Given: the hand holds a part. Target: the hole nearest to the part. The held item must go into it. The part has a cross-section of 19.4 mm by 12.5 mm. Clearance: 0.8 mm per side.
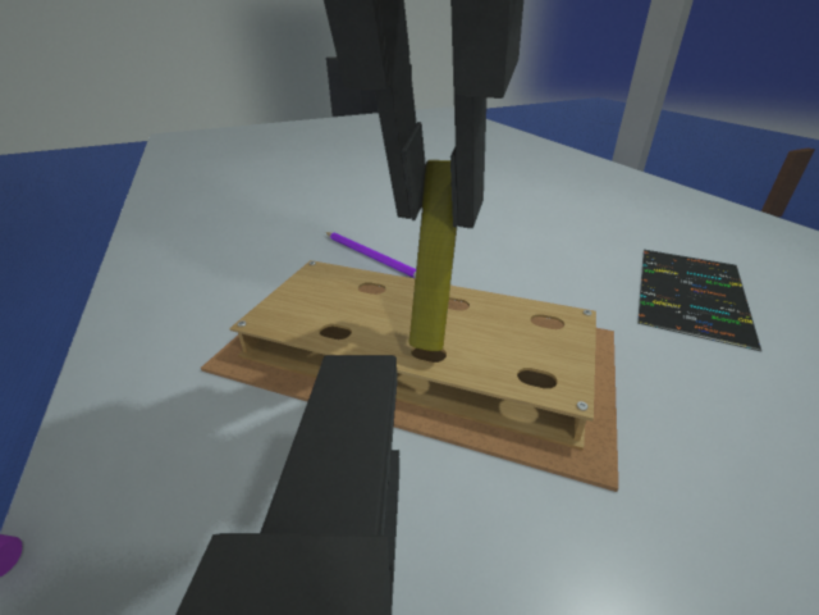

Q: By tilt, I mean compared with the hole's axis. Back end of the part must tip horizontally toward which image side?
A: Left

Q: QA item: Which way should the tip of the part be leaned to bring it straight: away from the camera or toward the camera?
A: The tip should be leaned 21° away from the camera.

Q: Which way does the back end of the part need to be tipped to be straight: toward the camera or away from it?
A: The back end needs to be tipped toward the camera.

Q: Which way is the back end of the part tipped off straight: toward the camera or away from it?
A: The back end is tipped away from the camera.

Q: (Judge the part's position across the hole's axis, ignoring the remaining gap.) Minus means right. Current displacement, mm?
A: 2 mm

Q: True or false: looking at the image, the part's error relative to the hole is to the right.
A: False

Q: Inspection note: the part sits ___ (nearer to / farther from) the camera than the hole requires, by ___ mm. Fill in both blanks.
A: Nearer to, 6 mm

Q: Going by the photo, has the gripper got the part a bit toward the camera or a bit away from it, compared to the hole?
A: A bit toward the camera, 6 mm.
